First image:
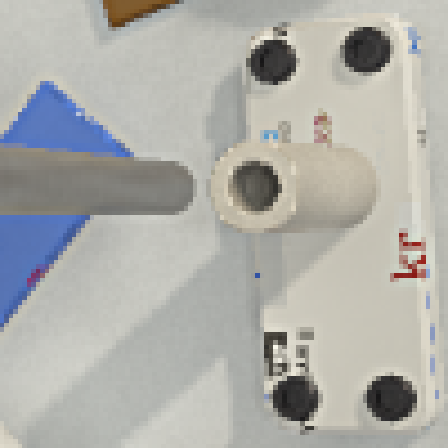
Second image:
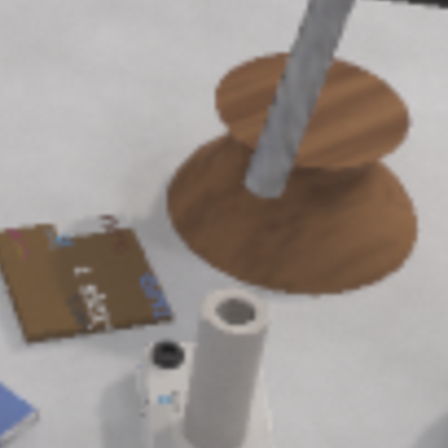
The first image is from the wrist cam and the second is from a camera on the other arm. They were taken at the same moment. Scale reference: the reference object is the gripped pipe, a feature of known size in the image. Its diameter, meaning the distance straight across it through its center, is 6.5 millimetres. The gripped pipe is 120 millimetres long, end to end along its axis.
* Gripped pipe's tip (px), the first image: (167, 188)
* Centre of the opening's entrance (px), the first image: (252, 187)
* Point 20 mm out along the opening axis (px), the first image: (191, 186)
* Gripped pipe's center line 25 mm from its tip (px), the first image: (104, 185)
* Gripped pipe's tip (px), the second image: (263, 185)
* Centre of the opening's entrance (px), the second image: (235, 310)
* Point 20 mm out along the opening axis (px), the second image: (250, 225)
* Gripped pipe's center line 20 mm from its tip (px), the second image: (299, 88)
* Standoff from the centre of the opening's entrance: 29.1 mm
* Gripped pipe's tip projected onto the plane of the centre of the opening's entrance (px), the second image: (240, 311)
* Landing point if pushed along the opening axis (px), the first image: (259, 188)
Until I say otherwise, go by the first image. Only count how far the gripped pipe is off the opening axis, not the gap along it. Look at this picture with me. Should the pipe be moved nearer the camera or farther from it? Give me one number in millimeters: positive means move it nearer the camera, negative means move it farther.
-0.9 mm
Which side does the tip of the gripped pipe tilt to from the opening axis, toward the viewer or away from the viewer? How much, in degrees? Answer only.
8° away
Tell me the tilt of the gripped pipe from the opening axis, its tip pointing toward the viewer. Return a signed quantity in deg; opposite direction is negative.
-8
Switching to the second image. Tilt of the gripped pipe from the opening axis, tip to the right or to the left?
Left
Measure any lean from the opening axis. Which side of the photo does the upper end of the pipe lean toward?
The right.
